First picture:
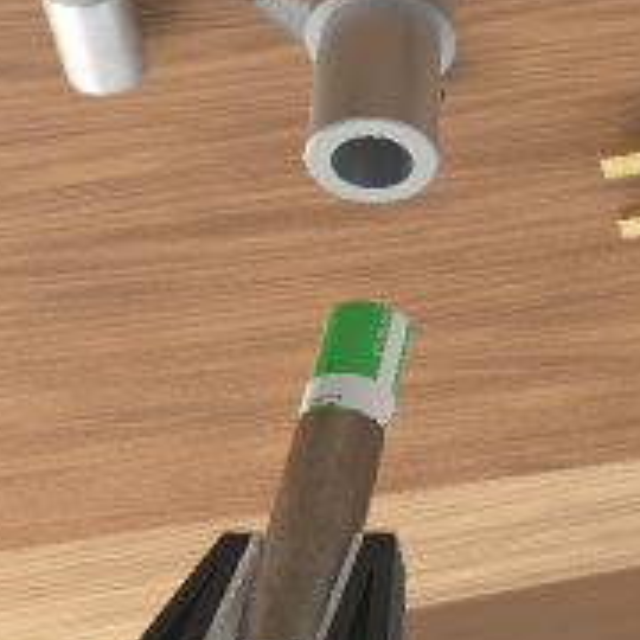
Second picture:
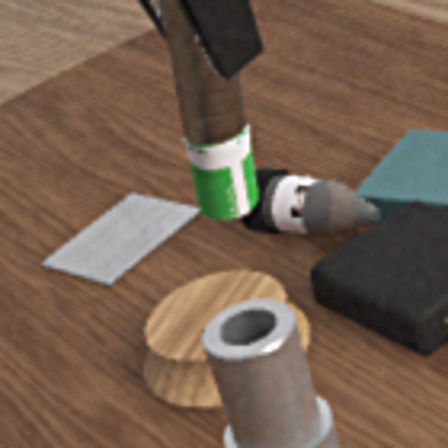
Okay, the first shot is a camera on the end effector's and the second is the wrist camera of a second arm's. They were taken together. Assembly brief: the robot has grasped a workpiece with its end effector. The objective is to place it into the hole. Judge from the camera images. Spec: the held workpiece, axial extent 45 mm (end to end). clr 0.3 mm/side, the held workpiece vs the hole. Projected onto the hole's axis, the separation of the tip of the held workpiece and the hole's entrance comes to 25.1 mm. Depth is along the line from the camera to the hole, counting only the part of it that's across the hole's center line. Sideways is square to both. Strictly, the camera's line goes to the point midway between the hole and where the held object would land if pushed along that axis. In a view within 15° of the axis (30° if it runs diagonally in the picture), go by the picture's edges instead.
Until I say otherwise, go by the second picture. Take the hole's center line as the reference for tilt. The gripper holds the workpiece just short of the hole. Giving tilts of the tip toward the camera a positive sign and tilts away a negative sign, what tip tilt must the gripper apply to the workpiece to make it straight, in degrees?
+8°

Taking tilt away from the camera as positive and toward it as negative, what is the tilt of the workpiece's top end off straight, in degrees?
-8°

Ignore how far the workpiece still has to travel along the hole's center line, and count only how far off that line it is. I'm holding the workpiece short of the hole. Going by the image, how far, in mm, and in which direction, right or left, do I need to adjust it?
2.6 mm, left

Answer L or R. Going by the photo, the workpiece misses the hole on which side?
R

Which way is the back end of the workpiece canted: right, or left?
It's canted right.

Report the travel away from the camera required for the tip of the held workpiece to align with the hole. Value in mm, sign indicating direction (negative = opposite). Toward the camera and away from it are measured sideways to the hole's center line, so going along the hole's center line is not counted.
-1.6

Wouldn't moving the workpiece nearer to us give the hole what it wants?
Yes
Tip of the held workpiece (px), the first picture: (370, 322)
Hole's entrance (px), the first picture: (372, 163)
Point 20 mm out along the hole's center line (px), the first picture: (363, 277)
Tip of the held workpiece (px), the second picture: (228, 202)
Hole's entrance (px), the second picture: (247, 327)
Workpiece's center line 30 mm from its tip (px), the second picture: (203, 53)
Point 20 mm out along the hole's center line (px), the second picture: (221, 235)
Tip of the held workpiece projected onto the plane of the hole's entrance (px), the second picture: (259, 318)
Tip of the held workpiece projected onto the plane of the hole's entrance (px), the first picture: (380, 176)
